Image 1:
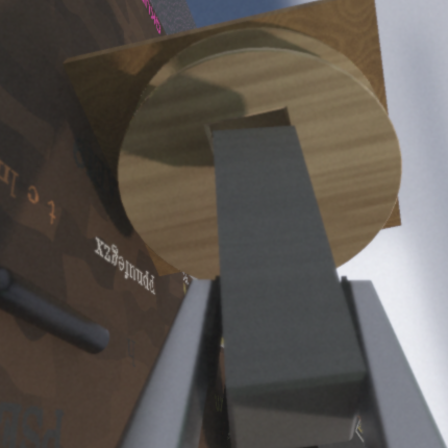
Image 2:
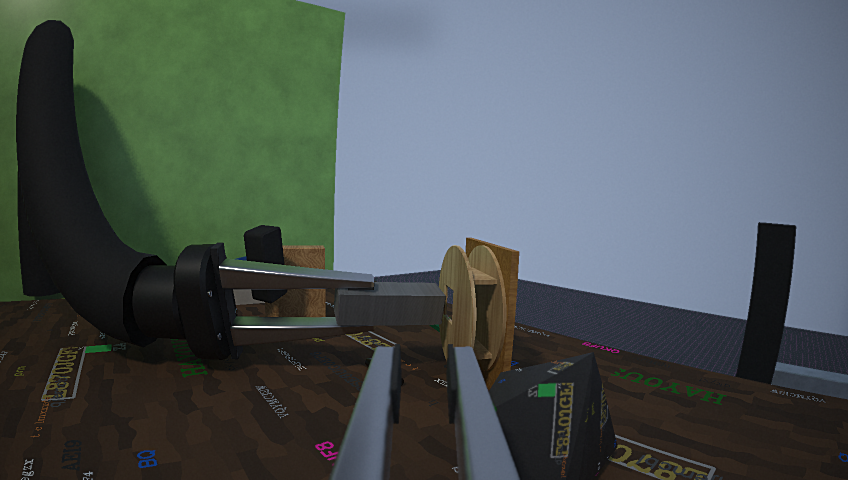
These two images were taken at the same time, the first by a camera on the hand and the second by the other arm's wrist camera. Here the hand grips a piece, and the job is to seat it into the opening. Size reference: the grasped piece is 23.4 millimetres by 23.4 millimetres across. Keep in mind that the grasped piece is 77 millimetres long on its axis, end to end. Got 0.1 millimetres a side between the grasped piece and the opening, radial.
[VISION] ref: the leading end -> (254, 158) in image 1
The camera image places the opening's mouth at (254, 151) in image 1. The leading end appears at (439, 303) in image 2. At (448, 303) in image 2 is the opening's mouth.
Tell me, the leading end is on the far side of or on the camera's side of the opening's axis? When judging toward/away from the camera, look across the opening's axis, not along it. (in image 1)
Camera's side
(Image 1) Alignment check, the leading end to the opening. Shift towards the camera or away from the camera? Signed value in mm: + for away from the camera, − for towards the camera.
1
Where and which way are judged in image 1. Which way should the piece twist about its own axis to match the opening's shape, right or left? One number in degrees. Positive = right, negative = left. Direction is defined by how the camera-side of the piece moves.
-12
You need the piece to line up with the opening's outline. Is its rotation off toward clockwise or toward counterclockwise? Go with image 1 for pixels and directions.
It's off toward clockwise.
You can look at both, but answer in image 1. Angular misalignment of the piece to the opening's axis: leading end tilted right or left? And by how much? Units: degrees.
4° left
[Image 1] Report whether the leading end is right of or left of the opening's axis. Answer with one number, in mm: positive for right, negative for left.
0
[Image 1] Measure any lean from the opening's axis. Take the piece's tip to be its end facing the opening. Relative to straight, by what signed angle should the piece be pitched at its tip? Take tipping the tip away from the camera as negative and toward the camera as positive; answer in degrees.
-6°
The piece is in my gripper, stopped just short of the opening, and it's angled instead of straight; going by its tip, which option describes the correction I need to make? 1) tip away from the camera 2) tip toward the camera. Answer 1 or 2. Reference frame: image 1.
1
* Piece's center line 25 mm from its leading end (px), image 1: (263, 216)
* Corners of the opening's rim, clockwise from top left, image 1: (207, 126), (284, 109), (299, 174), (227, 189)
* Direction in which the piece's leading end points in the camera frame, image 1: [-0.14, -0.58, 0.80]
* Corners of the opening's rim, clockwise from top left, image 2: (444, 285), (452, 291), (451, 323), (443, 314)
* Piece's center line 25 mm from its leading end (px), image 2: (407, 303)
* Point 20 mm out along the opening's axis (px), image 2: (421, 304)
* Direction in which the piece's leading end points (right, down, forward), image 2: [0.95, 0.05, 0.32]
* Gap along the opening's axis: 7 mm
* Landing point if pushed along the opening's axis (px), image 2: (447, 303)
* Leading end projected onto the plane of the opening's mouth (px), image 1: (254, 147)
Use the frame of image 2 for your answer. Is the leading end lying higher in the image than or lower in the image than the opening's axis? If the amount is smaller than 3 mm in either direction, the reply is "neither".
neither
